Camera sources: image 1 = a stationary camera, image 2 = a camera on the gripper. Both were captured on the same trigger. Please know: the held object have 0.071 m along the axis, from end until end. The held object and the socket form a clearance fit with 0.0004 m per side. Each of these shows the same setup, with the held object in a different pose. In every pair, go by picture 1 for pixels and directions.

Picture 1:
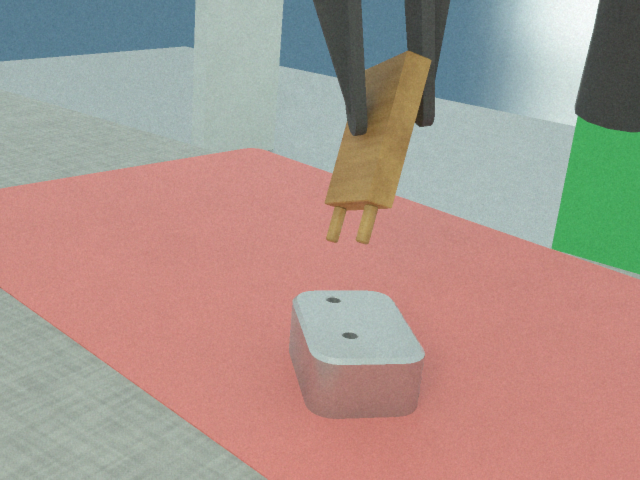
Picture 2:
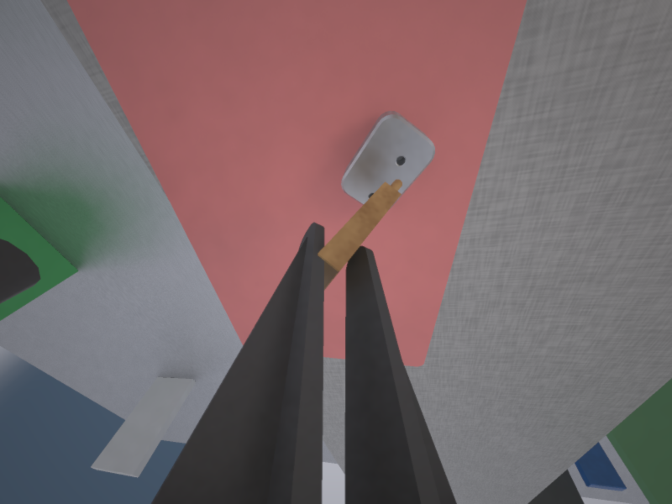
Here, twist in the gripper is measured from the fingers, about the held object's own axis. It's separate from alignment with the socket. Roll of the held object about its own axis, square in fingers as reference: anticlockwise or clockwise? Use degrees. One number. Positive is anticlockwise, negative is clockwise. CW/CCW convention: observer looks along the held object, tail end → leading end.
+13

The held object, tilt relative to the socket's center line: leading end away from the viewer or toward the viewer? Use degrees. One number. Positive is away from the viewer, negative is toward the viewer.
-26

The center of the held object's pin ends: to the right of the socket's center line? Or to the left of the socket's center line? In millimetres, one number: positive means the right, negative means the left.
-1

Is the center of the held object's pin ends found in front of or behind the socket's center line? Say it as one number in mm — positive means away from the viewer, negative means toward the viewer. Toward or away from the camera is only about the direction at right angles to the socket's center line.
+2
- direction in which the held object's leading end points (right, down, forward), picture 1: [-0.26, 0.96, -0.08]

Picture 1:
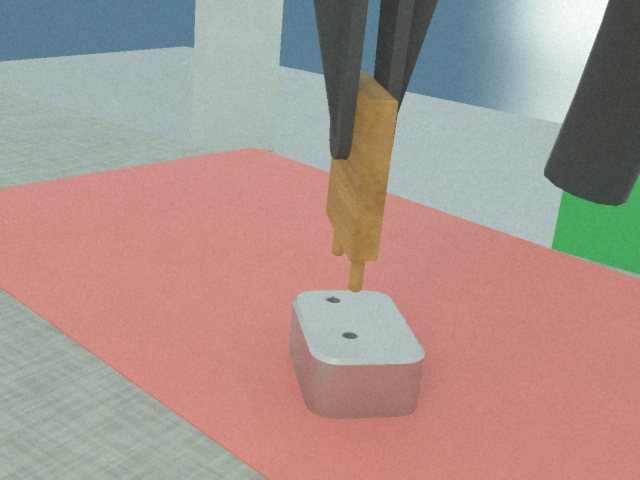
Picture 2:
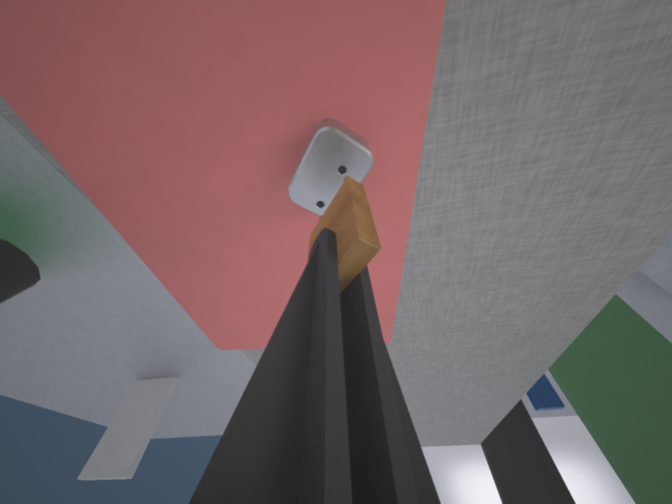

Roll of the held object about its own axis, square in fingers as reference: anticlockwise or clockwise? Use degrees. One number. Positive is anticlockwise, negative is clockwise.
0

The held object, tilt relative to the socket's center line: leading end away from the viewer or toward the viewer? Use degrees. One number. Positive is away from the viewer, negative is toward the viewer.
+3

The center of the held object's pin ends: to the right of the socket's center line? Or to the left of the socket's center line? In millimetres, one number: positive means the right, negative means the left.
0

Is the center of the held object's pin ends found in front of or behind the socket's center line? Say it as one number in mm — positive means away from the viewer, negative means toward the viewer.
-4
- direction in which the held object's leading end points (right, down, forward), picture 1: [-0.09, 0.91, 0.40]

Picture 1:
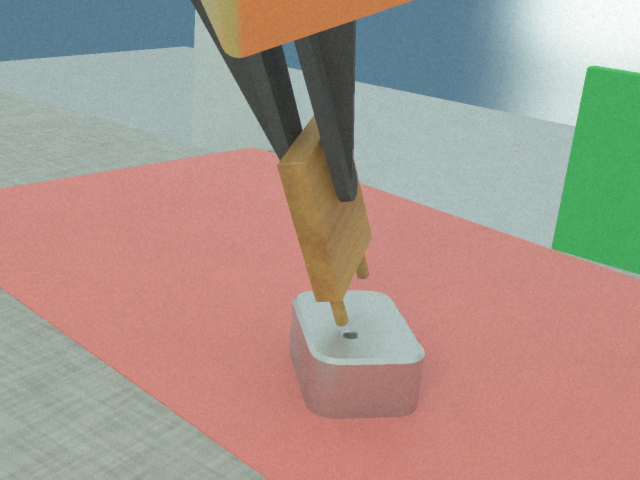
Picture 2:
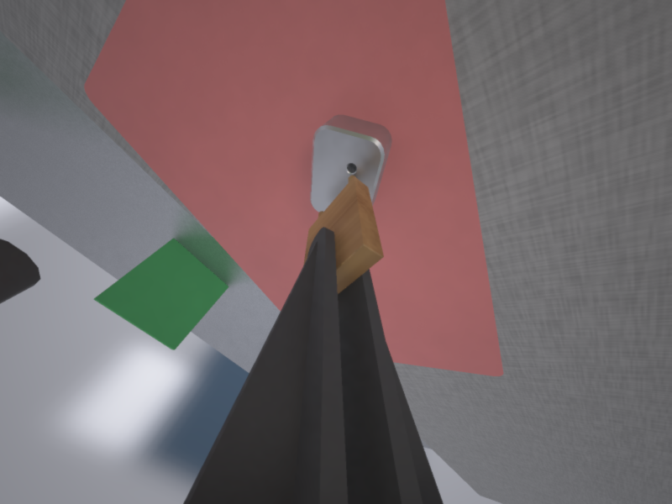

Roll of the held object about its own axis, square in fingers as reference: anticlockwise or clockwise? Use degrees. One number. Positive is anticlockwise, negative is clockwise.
-7

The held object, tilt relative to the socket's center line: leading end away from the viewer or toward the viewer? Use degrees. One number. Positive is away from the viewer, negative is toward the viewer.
+11

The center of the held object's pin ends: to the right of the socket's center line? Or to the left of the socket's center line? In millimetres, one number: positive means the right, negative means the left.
+4

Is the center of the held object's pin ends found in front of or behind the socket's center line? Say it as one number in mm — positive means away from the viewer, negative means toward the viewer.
+4
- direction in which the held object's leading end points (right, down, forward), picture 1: [0.23, 0.84, 0.49]

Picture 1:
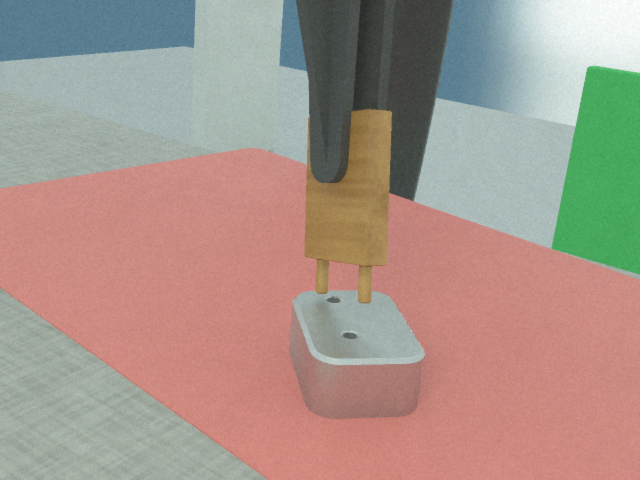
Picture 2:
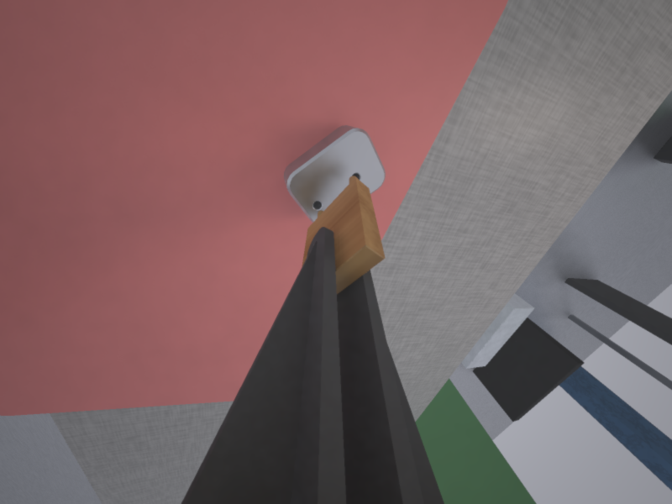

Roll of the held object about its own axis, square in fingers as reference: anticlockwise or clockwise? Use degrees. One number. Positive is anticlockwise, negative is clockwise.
-9

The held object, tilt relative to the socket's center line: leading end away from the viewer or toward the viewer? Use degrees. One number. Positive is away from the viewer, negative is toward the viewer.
-18

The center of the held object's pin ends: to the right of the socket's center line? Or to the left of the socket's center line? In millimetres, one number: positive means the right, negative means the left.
0

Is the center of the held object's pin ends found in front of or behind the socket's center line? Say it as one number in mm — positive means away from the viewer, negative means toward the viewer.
+2
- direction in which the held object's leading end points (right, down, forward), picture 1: [-0.03, 1.00, 0.05]
